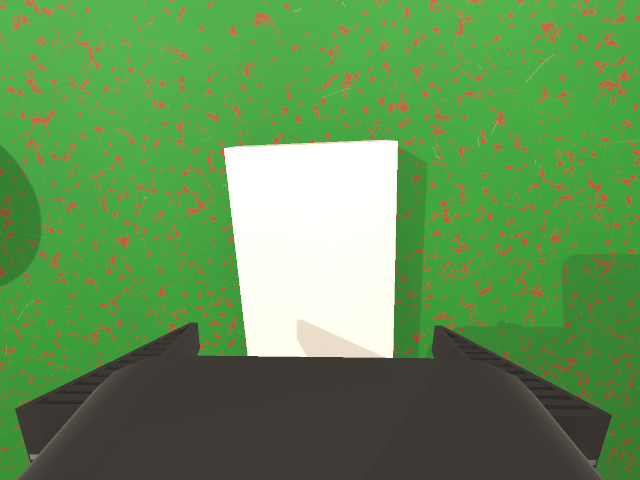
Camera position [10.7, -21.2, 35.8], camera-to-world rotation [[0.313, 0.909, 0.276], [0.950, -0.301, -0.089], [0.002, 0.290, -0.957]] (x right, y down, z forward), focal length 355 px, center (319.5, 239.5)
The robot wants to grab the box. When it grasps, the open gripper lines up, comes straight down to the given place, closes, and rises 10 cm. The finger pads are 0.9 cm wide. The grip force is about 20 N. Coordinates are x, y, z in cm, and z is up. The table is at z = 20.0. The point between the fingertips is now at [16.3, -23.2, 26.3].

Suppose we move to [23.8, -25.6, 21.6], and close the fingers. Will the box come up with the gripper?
No.

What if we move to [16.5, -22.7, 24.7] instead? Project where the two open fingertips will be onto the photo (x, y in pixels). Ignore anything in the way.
[228, 311] and [432, 314]

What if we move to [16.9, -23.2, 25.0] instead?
[217, 328] and [425, 331]
